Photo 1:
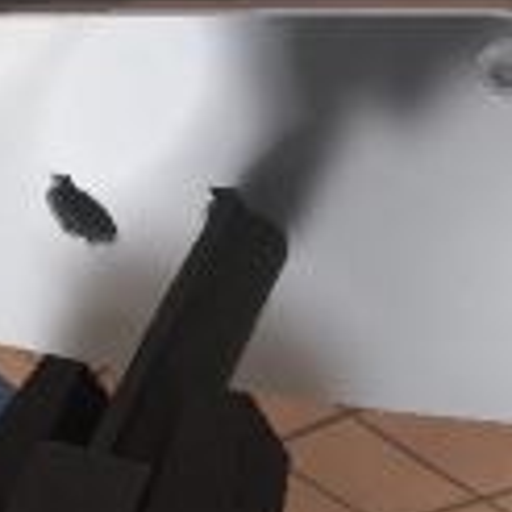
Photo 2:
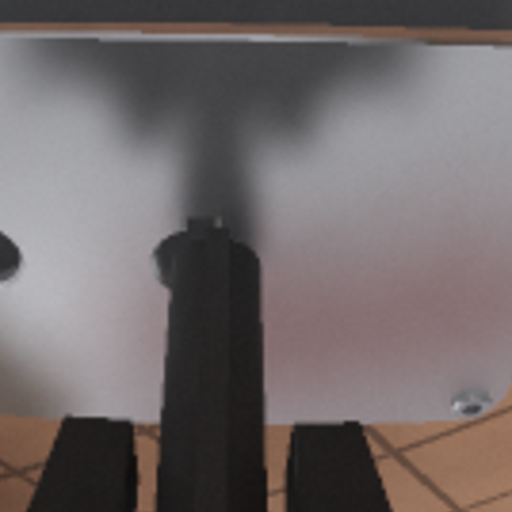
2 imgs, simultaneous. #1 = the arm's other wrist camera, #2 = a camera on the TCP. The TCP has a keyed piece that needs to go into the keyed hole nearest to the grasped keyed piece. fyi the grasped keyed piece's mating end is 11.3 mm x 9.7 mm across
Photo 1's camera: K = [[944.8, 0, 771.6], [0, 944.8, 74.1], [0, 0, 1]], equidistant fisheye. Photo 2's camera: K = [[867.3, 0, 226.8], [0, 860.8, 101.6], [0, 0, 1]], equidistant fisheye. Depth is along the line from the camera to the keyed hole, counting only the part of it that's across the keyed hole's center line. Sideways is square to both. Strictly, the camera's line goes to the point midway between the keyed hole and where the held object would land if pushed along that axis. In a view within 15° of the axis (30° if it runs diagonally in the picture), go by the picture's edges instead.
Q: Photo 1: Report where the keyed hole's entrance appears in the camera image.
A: (244, 234)

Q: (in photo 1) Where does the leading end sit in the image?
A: (249, 238)

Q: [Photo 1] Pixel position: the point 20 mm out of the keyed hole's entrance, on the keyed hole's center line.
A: (174, 372)

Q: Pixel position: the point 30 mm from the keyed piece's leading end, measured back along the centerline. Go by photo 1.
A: (141, 462)

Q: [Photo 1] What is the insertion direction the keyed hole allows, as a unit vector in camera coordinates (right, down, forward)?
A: [0.00, -0.58, 0.81]

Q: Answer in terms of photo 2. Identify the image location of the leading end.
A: (216, 268)

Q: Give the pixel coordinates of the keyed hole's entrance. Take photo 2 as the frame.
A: (201, 265)

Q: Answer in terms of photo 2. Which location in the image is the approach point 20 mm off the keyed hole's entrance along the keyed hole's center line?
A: (196, 415)

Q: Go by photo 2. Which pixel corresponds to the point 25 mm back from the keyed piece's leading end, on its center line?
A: (212, 467)

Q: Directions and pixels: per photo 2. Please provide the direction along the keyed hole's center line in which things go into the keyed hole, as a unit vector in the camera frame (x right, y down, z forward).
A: [0.00, -0.58, 0.81]

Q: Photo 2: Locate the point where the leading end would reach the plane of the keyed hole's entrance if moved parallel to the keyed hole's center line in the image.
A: (216, 260)

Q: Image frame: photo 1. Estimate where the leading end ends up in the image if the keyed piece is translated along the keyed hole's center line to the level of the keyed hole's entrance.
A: (253, 231)

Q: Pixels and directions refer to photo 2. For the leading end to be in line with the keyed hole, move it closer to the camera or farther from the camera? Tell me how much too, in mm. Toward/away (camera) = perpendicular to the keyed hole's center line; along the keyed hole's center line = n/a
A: Farther, 0.7 mm

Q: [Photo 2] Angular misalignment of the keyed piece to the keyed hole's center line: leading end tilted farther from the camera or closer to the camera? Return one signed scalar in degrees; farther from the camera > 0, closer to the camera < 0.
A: -0.1
